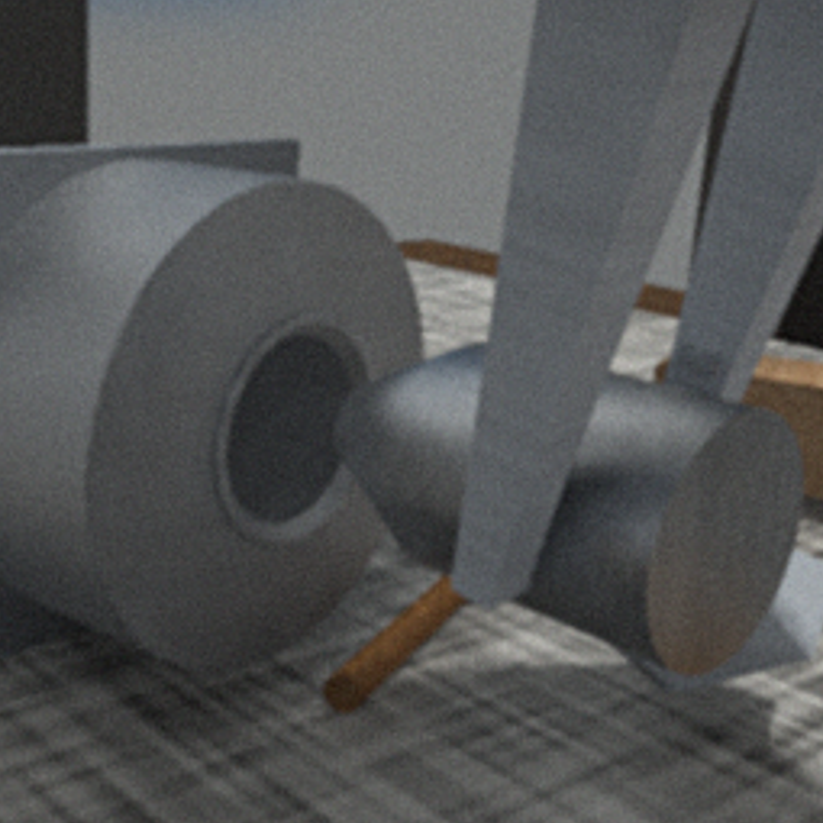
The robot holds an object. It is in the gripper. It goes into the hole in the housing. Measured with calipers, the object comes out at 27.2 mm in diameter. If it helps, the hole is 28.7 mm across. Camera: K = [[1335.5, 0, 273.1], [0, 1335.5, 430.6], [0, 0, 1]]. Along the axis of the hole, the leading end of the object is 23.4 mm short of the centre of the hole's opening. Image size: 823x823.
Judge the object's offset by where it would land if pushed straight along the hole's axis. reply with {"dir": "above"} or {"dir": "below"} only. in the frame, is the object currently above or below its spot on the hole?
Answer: {"dir": "above"}
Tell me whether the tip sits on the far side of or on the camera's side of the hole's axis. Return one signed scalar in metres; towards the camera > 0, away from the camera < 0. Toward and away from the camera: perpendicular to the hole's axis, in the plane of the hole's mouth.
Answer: 0.0181
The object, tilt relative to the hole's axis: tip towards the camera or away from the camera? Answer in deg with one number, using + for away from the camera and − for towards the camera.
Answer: 8
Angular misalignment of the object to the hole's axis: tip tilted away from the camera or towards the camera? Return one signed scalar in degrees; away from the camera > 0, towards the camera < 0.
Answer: 8
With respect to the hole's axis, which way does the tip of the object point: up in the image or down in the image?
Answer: up
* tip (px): (367, 424)
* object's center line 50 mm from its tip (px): (723, 542)
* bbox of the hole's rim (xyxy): [236, 337, 363, 527]
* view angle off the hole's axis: 52°
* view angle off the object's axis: 47°
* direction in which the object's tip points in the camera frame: [-0.65, -0.24, 0.72]
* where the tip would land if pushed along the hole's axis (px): (231, 387)
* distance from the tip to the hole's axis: 0.0184 m
